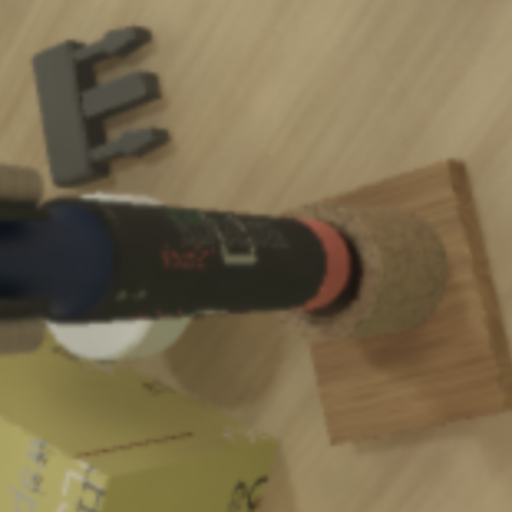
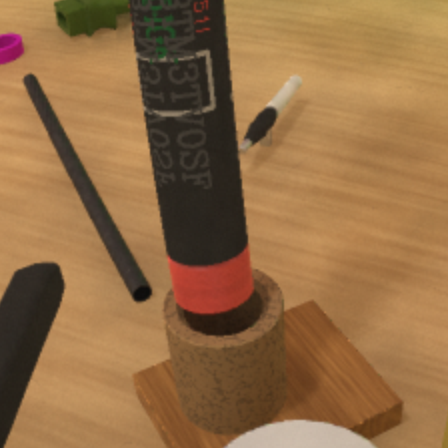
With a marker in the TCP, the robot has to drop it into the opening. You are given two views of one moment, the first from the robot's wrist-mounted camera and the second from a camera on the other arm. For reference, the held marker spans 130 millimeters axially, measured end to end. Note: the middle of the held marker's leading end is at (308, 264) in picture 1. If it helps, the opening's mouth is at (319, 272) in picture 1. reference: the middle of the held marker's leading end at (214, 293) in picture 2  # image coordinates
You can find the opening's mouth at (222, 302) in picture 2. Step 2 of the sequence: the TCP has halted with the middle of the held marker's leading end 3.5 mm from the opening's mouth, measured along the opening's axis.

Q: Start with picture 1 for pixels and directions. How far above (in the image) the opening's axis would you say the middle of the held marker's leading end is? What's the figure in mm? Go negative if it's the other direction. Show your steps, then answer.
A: Leading end at (308, 264), opening at (319, 272)
Gap along the axis ≈ 3.5 mm
Pushed straight in, it lands at (317, 264)
Its miss has a component of 8.5 px up in the image
Scale that way ≈ 4.8 px/mm
Offset = 8.5 / 4.8 = 1.8 mm
So: 1.8
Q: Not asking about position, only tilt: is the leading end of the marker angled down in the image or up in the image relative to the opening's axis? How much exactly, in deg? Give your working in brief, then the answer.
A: Leading end at (308, 264)
50 mm back along its center line: (198, 262)
If it were straight, that would be at (157, 266)
The difference has a component of 2.6 px up in the image
At about 5.8 px/mm, that's 2.6 / 5.8 = 0.4 mm
Its tail end leans asin(0.4 / 50) = 0° that way
So: 0°
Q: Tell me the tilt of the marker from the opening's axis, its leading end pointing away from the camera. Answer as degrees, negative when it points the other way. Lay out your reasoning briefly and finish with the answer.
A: Leading end at (308, 264)
50 mm back along its center line: (198, 262)
If it were straight, that would be at (157, 266)
The difference has a component of 38.4 px towards the camera
At about 4.6 px/mm, that's 38.4 / 4.6 = 8.3 mm
Its tail end leans asin(8.3 / 50) = 10° that way, so its leading end points away from the camera
So: 10
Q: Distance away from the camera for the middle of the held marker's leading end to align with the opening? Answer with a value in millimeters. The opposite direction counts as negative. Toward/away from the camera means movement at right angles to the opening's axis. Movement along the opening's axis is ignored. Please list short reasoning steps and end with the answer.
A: Picture 1: leading end at (308, 264), opening at (319, 272)
Picture 2: leading end at (214, 293), opening at (222, 302)
Let g be the gap along the axis, d the offset away from picture 1's camera, and s the offset downward in picture 1
s ≈ -1.8 mm
In picture 1 it looks 2.1 mm out along the axis: 0.52 g + 0.86 d + 0.01 s = 2.1
In picture 2 it looks 2.1 mm out along the axis: 0.74 g - 0.67 d + 0.11 s = 2.1
Solving: g = 3.4 mm, d = 0.4 mm
So: -0.4
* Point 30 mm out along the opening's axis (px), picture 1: (236, 274)
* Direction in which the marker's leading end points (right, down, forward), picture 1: [0.45, 0.00, 0.89]
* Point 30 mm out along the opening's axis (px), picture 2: (212, 196)
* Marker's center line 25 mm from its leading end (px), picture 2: (200, 195)
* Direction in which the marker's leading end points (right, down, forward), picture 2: [0.03, 0.81, 0.58]
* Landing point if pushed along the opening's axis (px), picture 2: (215, 305)
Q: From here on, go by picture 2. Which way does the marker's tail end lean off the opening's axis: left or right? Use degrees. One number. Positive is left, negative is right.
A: 2
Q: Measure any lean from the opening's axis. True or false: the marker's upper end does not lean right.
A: true
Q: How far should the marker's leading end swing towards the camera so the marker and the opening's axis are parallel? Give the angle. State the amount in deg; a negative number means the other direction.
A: -9
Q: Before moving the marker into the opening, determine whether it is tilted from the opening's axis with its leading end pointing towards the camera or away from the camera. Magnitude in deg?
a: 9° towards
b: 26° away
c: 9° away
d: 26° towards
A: a
